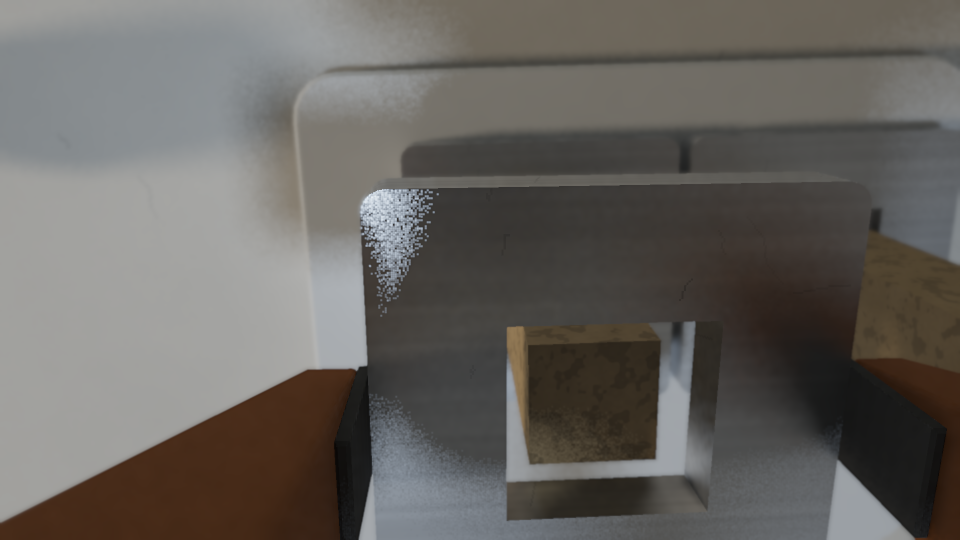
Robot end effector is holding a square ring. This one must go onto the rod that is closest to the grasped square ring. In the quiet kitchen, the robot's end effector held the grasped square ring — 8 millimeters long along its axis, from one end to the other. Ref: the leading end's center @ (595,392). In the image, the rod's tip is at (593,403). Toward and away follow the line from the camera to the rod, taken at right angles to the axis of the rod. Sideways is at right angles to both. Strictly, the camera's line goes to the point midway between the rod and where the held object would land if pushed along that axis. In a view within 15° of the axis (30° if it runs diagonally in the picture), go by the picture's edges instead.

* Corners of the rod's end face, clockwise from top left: (528,345), (661,340), (656,459), (529,465)
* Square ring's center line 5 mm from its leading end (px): (606,412)
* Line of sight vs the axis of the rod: 28°
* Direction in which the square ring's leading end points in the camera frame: [-0.07, -0.26, 0.96]
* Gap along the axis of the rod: 1.0 mm
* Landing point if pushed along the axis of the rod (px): (594,388)
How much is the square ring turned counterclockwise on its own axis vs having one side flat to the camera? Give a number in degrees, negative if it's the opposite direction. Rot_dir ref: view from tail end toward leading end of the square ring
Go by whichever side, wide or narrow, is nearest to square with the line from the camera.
-27
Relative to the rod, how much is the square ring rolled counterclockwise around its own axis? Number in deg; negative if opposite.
-1
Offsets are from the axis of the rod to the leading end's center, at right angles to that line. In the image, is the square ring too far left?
No
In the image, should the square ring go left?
Yes
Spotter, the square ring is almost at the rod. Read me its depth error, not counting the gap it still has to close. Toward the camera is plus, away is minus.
+1.8 mm
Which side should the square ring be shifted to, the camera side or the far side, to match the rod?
The far side, 1.8 mm.
